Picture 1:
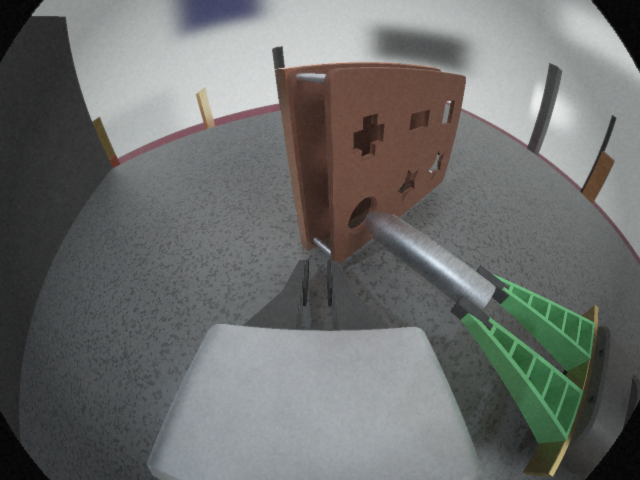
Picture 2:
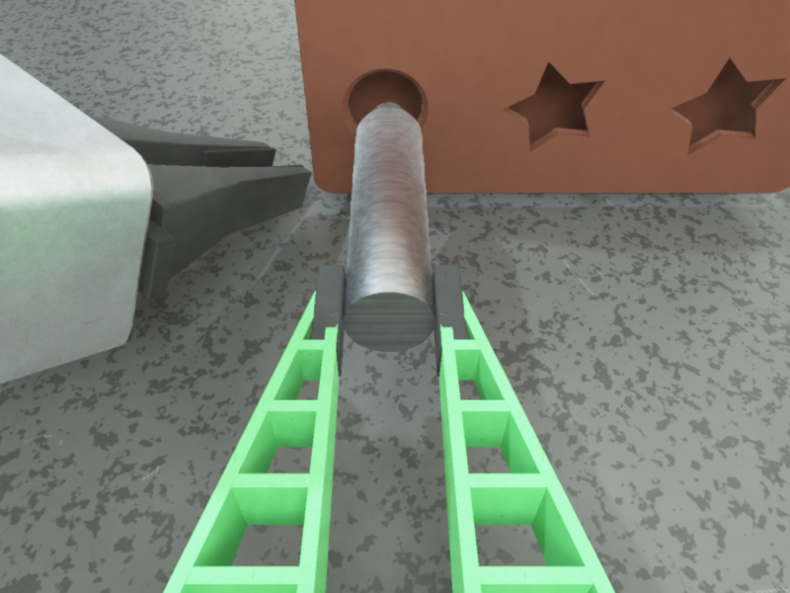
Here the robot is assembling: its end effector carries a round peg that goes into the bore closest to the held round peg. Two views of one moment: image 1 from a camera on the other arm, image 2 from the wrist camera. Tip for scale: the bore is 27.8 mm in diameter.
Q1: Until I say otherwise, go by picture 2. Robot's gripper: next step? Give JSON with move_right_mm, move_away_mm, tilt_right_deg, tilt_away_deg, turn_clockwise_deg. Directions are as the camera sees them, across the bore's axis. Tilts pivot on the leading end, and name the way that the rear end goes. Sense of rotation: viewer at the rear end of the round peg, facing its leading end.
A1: {"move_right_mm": -1.3, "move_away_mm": 0.3, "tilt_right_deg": 0, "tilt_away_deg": 0, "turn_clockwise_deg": 0}
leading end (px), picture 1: x=370, y=218
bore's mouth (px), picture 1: x=363, y=215
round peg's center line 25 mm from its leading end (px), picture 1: x=397, y=236
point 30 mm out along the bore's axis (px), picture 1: x=395, y=237
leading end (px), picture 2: x=388, y=117
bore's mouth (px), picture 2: x=385, y=109
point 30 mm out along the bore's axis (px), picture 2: x=384, y=156
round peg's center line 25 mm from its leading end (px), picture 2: x=388, y=156
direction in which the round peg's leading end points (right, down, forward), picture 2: [0.00, -0.73, 0.69]
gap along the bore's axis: 5.8 mm
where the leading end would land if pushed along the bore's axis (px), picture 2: x=388, y=109
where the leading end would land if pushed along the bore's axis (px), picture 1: x=364, y=214
